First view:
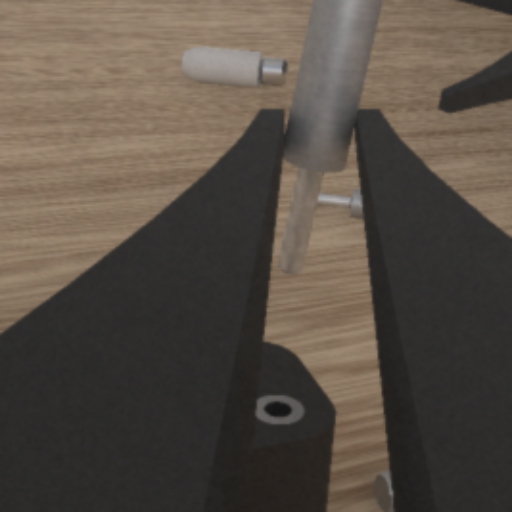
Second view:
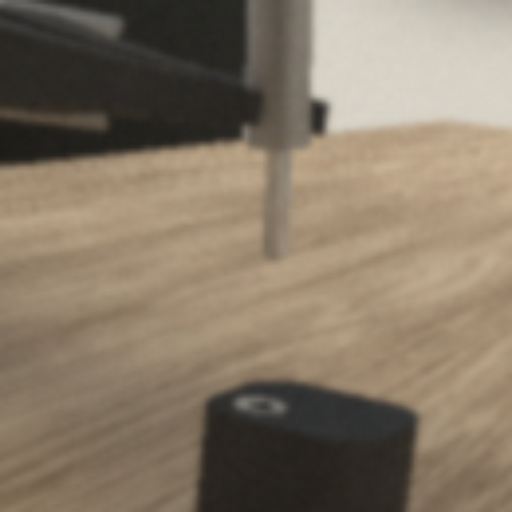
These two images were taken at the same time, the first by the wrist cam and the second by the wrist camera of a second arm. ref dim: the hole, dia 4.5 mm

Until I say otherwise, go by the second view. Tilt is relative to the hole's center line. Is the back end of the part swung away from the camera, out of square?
No

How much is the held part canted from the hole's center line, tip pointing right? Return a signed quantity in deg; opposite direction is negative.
5

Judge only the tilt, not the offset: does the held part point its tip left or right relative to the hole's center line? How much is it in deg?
right, 5°
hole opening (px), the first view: (278, 409)
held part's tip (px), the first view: (289, 270)
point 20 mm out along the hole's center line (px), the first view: (287, 294)
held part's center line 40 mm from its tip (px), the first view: (343, 18)
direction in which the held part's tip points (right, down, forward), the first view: [-0.20, 0.95, 0.22]
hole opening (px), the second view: (260, 405)
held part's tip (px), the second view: (276, 258)
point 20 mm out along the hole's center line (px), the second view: (273, 284)
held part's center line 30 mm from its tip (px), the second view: (279, 65)
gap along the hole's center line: 24.1 mm
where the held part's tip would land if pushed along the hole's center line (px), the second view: (260, 405)
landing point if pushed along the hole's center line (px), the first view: (278, 409)

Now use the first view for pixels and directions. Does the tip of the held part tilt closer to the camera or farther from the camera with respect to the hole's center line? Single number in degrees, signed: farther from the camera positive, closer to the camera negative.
0
